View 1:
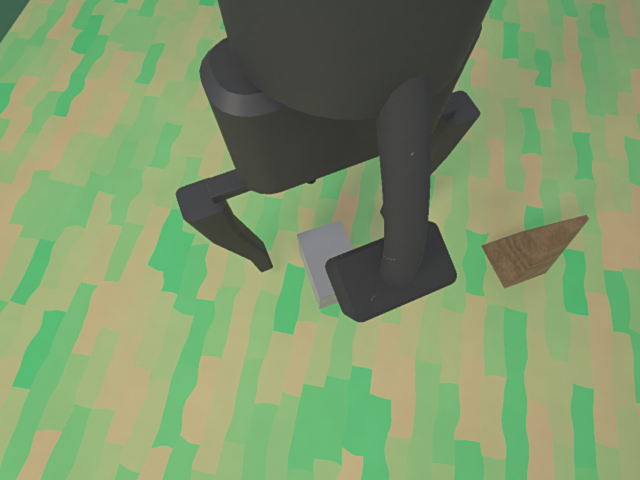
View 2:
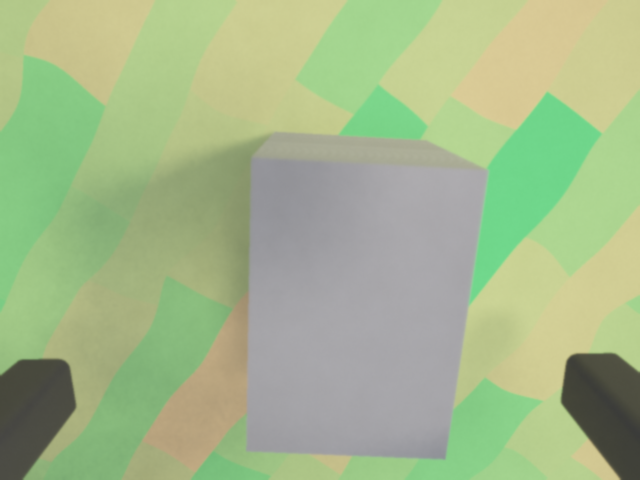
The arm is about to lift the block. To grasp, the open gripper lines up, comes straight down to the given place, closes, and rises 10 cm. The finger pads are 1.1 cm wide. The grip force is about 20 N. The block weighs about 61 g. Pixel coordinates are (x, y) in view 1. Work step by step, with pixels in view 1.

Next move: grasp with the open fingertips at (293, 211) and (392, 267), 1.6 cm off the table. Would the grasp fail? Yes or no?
Way in: clear.
The fingers overlap it by 2.7 cm from their tips.
They meet a corner or a slope.
That's too steep for friction to hold.
Answer: Yes
